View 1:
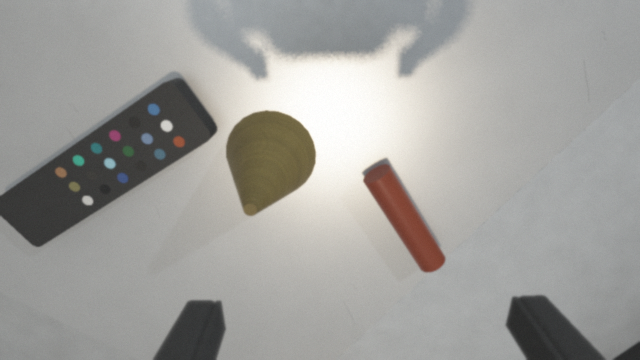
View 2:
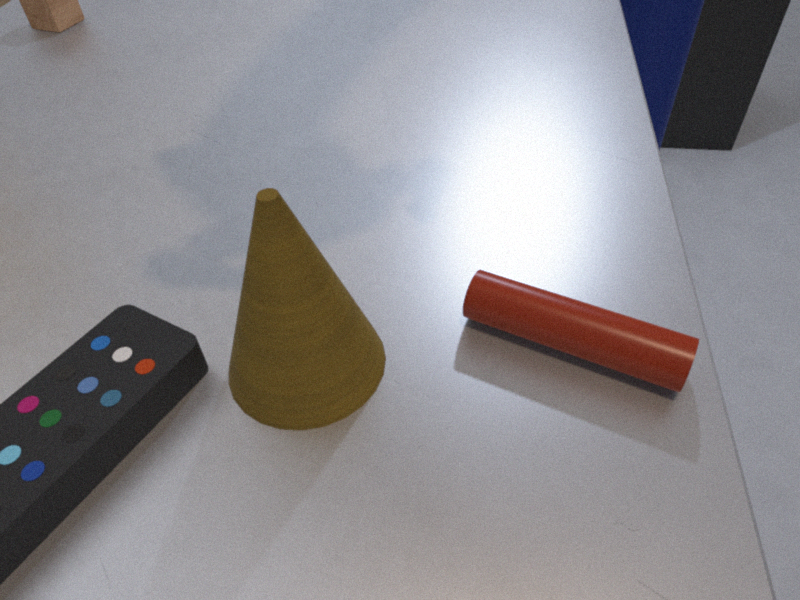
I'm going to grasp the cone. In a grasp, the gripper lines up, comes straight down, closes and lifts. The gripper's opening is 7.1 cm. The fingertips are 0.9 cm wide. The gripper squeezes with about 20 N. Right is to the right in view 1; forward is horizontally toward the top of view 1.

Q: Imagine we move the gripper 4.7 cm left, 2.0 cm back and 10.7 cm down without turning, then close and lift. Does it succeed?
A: Yes.
